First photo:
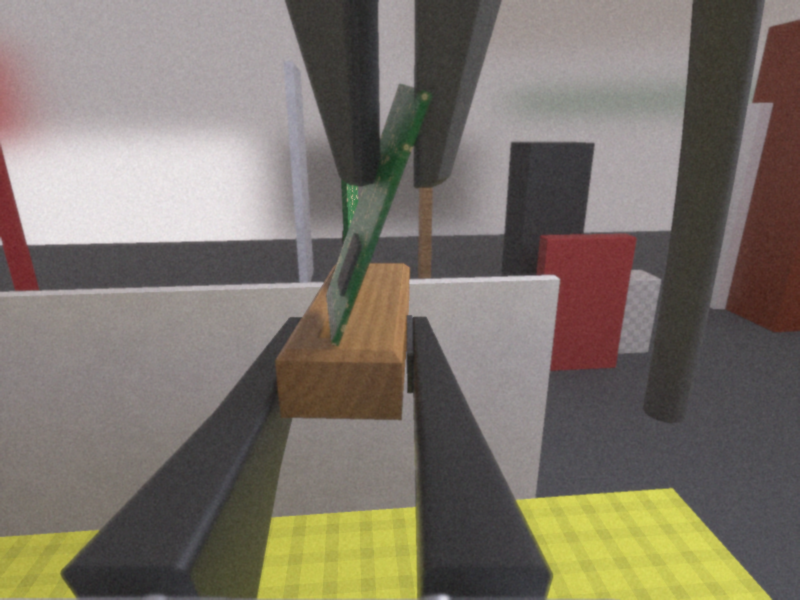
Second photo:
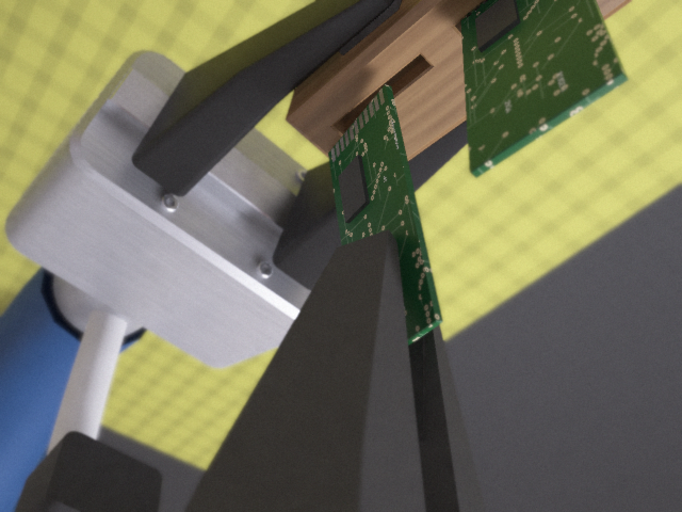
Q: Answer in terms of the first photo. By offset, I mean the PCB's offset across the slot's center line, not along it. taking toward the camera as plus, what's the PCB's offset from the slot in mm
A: +6.6 mm

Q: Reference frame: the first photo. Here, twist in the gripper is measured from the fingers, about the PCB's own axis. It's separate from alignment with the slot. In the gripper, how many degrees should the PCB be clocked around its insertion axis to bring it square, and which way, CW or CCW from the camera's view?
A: 31.1° CW

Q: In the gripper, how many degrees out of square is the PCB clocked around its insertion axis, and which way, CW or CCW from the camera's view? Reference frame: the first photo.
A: 31.1° CCW

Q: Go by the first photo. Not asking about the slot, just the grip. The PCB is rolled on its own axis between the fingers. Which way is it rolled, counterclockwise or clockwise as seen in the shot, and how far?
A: Counterclockwise, 31.1°

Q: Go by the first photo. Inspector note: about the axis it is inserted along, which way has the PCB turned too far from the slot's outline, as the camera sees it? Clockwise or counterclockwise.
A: counterclockwise

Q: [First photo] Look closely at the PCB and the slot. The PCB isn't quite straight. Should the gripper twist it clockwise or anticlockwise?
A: clockwise

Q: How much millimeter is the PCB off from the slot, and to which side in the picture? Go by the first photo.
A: 1.0 mm to the left

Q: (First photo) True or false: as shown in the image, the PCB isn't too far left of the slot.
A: False

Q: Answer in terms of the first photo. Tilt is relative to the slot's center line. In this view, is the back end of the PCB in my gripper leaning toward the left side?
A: No

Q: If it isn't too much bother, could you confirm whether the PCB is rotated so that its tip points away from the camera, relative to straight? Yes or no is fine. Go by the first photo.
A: Yes
